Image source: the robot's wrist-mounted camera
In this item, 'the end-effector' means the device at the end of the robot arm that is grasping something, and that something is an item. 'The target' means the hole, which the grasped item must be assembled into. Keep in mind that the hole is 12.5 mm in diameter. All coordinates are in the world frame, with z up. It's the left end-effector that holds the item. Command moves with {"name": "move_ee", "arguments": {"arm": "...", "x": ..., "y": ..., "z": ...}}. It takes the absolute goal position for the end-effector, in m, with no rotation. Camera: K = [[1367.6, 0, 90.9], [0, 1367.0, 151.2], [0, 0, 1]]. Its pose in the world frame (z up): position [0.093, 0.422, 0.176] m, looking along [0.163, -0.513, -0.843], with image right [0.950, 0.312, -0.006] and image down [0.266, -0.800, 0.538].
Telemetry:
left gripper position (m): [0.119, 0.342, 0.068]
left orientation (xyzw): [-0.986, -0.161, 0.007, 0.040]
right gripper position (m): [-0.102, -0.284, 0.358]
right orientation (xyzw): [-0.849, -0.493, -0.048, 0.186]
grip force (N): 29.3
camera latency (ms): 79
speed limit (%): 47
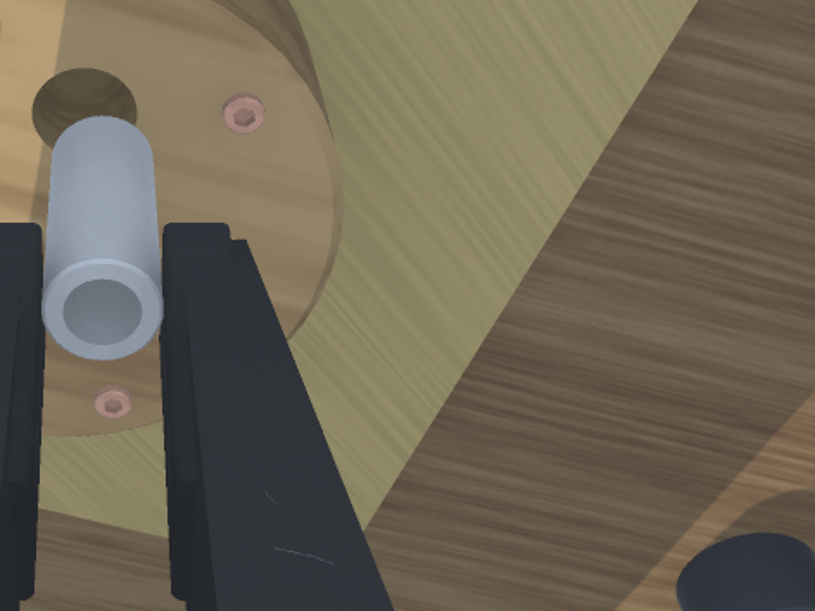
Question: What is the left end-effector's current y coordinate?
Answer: 0.342

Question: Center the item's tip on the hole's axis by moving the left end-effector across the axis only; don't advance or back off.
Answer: {"name": "move_ee", "arguments": {"arm": "left", "x": 0.116, "y": 0.343, "z": 0.068}}
